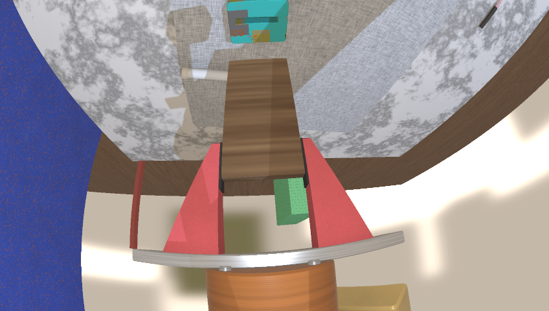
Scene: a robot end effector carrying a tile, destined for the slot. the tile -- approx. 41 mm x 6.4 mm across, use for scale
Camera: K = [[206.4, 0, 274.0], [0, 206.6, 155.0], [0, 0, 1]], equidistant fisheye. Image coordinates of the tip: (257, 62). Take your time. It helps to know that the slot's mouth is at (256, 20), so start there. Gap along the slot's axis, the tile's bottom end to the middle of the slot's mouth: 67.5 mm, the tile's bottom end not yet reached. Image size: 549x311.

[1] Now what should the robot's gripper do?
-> It's lined up and straight, so slide it straight in.
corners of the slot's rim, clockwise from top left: (234, 18), (278, 16), (278, 22), (235, 24)
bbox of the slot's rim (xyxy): [234, 16, 278, 24]
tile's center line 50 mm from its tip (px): (260, 117)
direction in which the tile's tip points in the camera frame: [-0.07, -0.90, 0.42]
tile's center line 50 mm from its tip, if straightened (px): (260, 117)
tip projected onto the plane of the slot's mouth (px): (256, 20)
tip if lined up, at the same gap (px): (258, 62)
